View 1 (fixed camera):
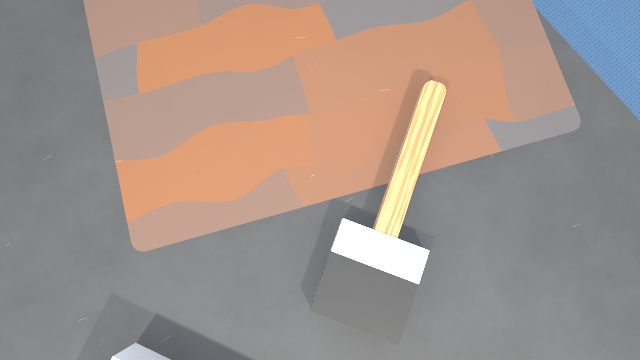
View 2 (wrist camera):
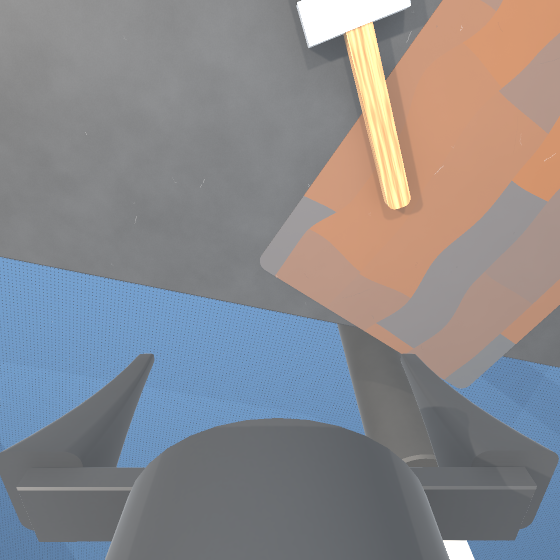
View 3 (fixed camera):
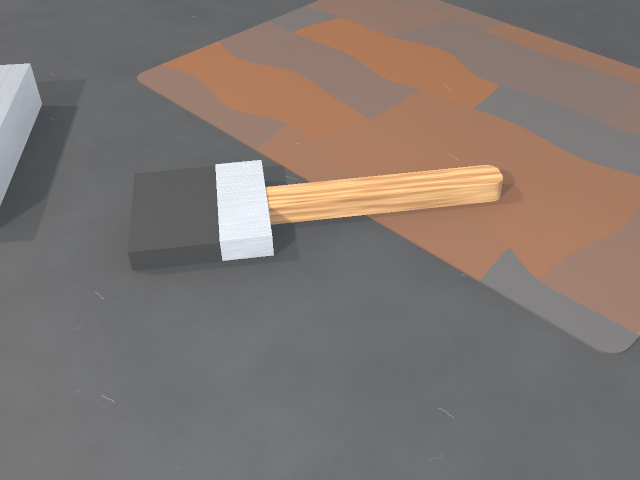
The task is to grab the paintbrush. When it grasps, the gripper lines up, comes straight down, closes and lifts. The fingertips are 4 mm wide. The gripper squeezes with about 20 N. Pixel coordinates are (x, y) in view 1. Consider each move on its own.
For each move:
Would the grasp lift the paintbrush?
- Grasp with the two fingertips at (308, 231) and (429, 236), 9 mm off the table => Yes
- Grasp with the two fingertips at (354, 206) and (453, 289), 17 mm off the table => No
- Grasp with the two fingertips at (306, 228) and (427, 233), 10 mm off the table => Yes
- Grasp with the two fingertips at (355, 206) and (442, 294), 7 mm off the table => Yes
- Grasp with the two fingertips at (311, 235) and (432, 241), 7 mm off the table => Yes
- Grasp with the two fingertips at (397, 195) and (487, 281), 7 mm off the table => No
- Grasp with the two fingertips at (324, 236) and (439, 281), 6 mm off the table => Yes
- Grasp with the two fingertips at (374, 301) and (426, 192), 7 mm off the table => No
